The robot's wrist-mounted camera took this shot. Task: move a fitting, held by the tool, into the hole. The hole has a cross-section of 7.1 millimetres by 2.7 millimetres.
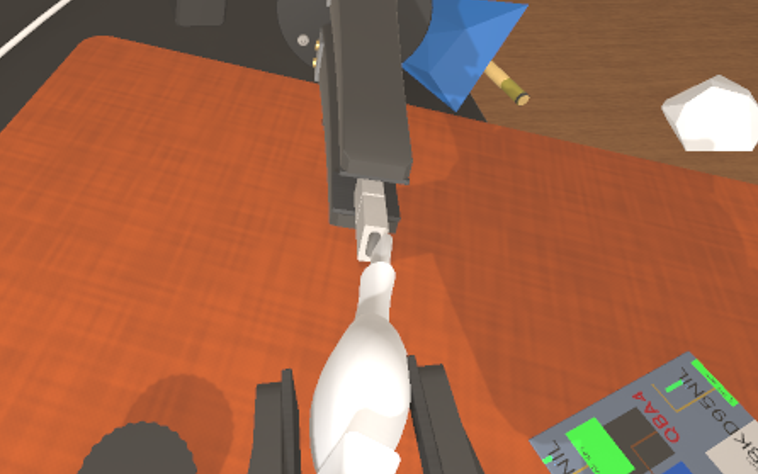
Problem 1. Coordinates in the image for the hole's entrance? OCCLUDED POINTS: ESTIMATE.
x=372, y=244
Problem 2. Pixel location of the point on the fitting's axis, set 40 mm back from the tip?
x=356, y=420
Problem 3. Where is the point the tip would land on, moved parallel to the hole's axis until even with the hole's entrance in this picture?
x=379, y=219
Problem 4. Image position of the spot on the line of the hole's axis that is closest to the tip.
x=375, y=270
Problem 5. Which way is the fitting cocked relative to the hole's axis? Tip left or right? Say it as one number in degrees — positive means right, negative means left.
9
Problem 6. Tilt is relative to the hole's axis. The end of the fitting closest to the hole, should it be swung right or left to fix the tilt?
It should be swung left.
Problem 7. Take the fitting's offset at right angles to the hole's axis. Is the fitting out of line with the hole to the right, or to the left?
right
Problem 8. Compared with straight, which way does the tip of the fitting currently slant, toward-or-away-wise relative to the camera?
Away from the camera
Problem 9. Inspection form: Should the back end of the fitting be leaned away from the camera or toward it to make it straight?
The back end should be leaned 2° away from the camera.
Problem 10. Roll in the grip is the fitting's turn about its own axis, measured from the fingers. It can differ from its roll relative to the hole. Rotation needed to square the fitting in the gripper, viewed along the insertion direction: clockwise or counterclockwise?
Counterclockwise
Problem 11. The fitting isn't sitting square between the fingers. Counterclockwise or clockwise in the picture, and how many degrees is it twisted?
Clockwise, 30°
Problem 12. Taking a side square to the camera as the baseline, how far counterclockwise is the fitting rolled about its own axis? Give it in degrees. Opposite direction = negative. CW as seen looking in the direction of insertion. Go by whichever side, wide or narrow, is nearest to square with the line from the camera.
-19
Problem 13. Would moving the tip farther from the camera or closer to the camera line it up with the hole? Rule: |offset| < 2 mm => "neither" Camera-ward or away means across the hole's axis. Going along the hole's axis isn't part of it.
farther
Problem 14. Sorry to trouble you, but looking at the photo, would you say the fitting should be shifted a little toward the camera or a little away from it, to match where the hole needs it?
away
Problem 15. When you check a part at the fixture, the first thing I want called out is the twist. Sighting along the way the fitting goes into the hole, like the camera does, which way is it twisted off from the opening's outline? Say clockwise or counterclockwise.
clockwise
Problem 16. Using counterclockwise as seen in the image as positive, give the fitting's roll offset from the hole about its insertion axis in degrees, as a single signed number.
-15
